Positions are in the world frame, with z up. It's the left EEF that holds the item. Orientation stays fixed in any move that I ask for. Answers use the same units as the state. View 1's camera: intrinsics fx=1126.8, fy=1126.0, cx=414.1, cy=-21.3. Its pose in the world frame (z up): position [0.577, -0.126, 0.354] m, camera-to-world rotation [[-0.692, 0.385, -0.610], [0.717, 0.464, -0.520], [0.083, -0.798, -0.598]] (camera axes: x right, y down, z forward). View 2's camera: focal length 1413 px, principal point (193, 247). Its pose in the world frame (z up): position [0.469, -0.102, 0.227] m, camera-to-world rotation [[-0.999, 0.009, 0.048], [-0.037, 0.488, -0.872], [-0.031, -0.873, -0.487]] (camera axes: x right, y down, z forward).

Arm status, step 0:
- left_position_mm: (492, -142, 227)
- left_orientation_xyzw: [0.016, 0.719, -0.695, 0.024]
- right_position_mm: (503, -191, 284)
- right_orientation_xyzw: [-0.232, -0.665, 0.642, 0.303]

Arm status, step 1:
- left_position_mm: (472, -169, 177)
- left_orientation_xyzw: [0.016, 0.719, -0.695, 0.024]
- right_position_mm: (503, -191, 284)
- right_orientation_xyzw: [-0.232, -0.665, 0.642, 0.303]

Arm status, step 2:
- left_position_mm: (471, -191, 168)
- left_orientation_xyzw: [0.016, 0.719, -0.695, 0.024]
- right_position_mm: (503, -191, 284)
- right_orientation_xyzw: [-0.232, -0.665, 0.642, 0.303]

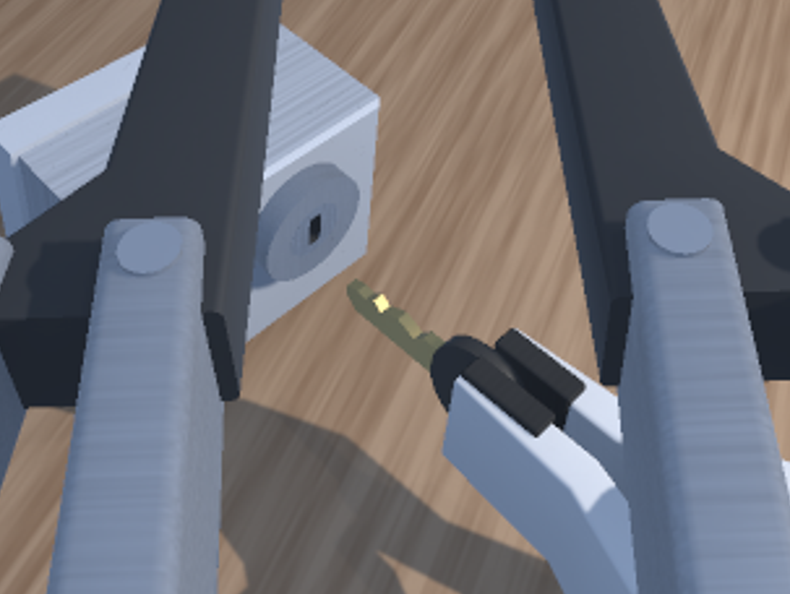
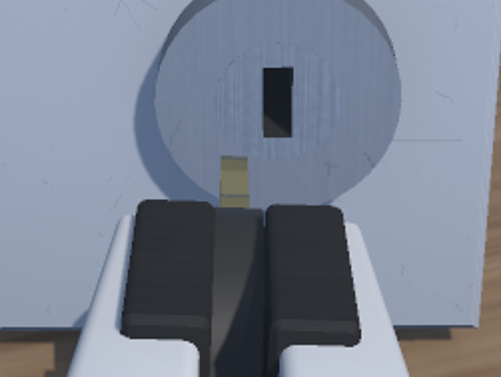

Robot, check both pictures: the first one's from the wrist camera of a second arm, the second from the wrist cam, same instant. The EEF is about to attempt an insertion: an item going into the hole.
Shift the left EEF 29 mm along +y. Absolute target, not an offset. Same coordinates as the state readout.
(471, -162, 168)
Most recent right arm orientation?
[-0.232, -0.665, 0.642, 0.303]
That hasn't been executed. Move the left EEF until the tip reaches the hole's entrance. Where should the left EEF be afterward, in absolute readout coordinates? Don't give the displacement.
(467, -207, 168)
